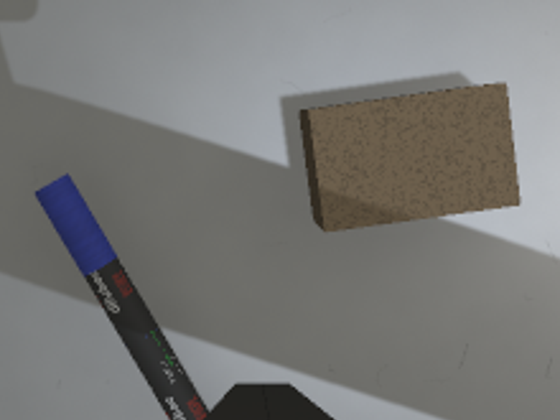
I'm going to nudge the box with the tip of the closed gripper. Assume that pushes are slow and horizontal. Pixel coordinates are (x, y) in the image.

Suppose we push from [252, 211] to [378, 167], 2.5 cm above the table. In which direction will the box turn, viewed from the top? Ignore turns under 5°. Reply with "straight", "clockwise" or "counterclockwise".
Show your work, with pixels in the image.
In the image, it goes mostly right.
The center of mass is at [403, 155]. Projected to the push's height, it's at [408, 156].
The push's line passes through the center of mass.
Pushing right, through the center of mass, slides it with almost no turn.
Answer: straight
